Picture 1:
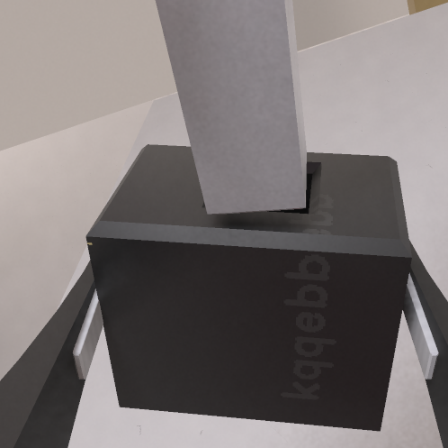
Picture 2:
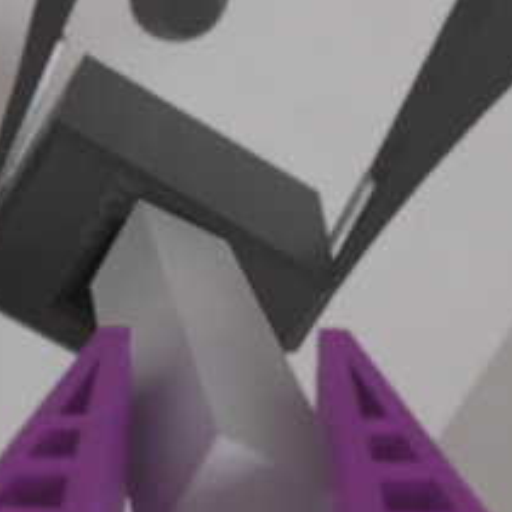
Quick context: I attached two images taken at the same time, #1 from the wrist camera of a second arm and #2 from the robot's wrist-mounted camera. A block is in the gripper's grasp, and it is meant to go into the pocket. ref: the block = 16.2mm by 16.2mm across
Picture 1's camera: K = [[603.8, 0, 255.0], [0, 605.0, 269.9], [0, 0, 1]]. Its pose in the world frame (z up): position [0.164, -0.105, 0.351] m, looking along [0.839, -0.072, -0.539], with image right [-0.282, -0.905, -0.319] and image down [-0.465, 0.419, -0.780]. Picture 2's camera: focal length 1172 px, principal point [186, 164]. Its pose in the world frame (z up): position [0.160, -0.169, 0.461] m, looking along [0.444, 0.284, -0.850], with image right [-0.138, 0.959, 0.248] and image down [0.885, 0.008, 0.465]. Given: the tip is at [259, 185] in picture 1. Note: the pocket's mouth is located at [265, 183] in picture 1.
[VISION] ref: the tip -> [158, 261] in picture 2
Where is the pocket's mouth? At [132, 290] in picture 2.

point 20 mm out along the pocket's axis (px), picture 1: [266, 78]
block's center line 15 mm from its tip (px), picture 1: [247, 107]
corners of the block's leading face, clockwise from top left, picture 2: [140, 204], [218, 242], [175, 316], [97, 280]
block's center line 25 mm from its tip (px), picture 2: [179, 324]
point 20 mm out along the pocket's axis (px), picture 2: [122, 348]
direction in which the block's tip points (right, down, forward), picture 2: [-0.14, -0.28, 0.95]
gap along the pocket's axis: 4.0 mm
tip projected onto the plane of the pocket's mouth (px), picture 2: [159, 251]
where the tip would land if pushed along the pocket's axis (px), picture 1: [259, 206]
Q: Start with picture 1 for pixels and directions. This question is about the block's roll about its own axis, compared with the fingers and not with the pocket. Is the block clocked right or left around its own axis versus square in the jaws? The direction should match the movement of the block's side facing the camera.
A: left
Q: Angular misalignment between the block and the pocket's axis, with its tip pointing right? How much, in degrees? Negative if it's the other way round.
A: 8
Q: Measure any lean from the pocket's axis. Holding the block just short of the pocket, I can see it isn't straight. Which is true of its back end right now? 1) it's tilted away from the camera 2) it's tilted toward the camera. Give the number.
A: 2
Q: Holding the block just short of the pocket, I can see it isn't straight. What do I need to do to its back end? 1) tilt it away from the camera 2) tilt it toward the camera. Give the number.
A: 1
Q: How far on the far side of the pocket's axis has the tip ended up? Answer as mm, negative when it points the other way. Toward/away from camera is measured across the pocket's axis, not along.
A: -8.6
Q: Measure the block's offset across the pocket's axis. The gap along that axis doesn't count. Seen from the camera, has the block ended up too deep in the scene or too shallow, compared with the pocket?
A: Too shallow
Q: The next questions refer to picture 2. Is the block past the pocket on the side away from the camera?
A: No
